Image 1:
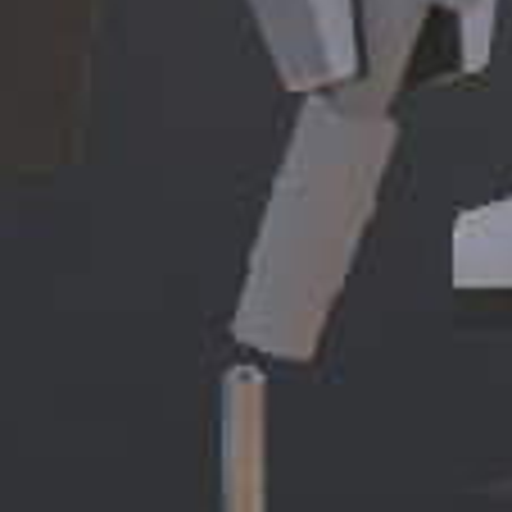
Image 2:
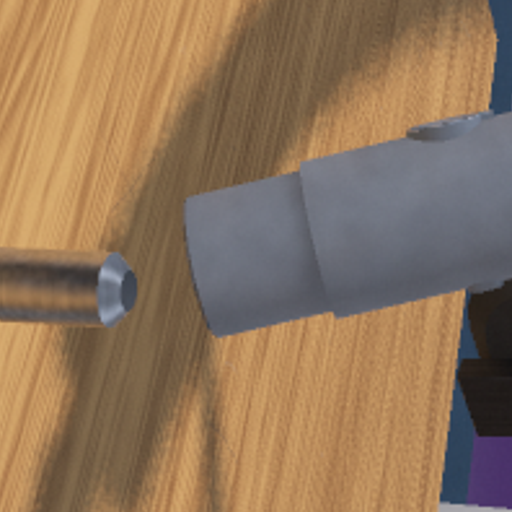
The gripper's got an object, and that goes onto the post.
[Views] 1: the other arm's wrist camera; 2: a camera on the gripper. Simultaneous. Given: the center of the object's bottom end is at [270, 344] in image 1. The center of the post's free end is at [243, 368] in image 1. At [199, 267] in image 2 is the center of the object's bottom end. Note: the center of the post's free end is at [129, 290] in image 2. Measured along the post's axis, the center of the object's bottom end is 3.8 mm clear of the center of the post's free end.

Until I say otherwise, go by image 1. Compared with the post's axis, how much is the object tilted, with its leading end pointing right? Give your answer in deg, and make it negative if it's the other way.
-19
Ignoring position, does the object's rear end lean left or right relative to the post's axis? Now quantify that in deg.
right, 19°
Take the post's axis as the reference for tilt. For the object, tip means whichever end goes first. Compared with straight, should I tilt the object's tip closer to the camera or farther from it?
Closer to the camera.
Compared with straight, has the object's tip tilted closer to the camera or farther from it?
Farther from the camera.
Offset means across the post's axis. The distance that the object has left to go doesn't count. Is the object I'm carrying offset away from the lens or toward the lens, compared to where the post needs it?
It's offset toward the lens.
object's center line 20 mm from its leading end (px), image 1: [321, 200]
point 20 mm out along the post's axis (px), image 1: [242, 217]
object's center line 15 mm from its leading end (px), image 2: [390, 223]
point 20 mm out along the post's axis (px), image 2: [390, 304]
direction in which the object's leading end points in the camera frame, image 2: [-0.97, 0.23, 0.05]
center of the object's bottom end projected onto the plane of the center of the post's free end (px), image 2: [154, 265]
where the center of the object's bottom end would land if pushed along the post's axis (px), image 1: [270, 373]
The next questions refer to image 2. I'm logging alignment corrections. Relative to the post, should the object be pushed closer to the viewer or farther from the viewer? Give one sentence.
It should be pushed closer to the viewer.
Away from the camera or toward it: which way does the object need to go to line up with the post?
toward
